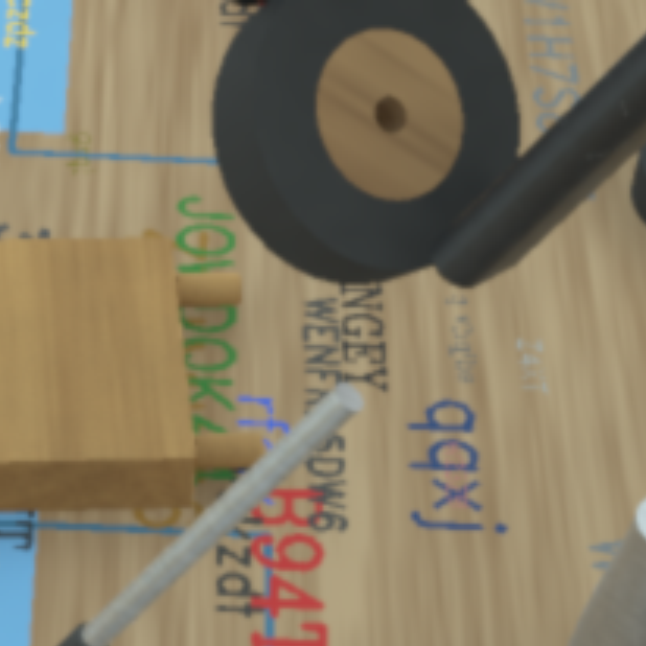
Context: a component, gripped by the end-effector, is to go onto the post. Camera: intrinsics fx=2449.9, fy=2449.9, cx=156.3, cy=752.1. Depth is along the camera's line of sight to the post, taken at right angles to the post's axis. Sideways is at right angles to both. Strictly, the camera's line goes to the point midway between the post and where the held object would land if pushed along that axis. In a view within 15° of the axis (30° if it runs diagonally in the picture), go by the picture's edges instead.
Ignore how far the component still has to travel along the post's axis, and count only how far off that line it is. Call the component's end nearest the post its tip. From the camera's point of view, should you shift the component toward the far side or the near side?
The near side
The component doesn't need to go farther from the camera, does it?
No, it doesn't.
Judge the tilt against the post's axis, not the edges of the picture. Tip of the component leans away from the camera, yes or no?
Yes
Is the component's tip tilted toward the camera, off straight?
No.
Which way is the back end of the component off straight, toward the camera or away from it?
Toward the camera, by 27°.
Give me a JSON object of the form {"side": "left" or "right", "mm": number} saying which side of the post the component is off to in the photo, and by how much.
{"side": "left", "mm": 23.4}
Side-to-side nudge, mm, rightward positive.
23.4 mm
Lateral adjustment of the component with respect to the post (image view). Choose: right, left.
Right
